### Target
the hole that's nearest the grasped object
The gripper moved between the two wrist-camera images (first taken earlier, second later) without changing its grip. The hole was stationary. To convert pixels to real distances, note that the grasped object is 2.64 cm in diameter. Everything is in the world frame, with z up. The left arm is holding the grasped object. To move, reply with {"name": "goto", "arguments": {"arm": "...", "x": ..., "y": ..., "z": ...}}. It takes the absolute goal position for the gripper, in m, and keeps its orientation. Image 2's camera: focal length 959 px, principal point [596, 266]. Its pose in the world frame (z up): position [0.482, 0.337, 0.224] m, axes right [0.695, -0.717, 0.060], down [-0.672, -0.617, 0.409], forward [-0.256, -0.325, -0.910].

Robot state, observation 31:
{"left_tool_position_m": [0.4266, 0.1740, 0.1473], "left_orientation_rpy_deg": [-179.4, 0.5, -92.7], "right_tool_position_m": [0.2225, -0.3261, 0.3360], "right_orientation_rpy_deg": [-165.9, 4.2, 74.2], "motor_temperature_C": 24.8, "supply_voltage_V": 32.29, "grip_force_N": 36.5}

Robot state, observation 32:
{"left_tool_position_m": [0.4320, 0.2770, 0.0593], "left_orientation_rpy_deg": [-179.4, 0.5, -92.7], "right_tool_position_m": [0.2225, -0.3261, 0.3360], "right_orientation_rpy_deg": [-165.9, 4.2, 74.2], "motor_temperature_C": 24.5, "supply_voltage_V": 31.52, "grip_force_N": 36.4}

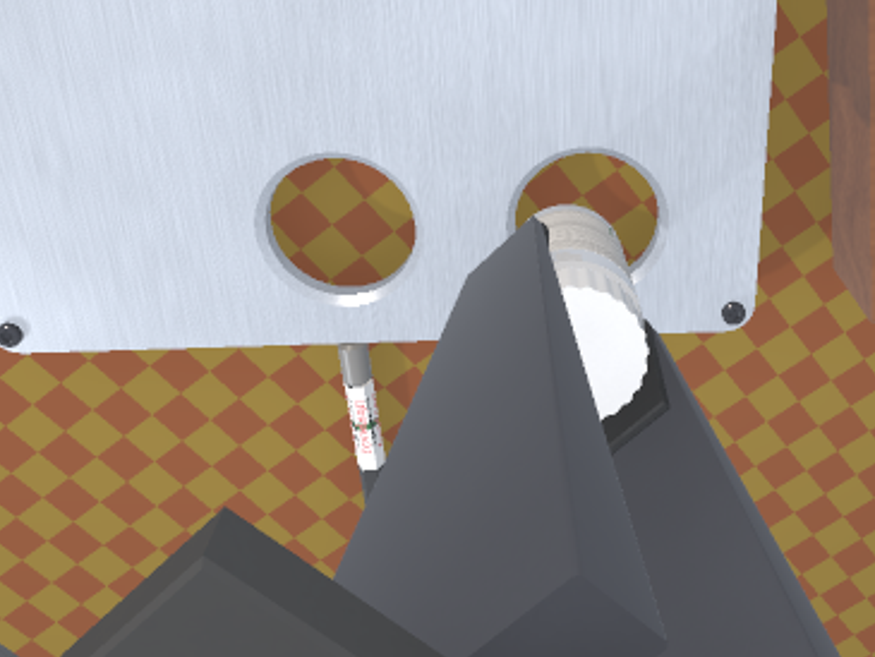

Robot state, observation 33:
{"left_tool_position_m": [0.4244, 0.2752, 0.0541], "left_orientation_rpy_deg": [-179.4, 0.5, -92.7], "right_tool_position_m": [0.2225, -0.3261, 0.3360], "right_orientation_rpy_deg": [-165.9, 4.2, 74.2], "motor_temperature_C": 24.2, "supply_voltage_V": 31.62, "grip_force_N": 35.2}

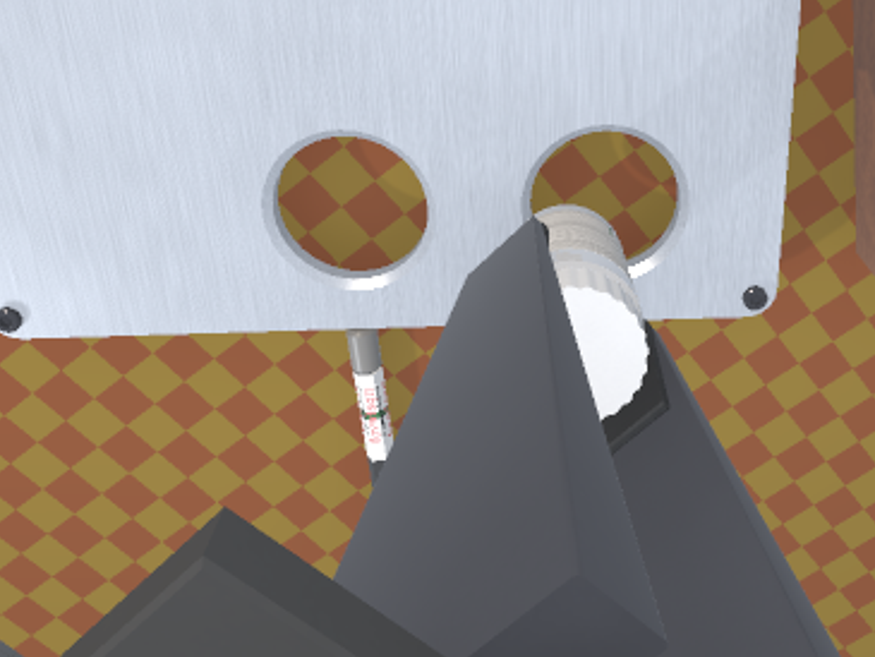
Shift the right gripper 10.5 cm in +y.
{"name": "goto", "arguments": {"arm": "right", "x": 0.2225, "y": -0.2211, "z": 0.3360}}
